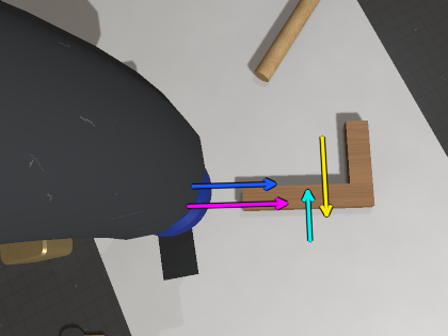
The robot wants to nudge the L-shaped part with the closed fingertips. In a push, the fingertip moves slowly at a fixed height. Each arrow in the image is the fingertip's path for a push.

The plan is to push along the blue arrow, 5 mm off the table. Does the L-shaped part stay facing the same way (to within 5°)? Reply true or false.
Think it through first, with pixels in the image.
The push goes from (192, 186) to (274, 184).
In the image, it goes mostly right.
The center of mass is at (324, 182).
The push's line passes through the center of mass.
Pushing right, through the center of mass, slides it with almost no turn.
Answer: true
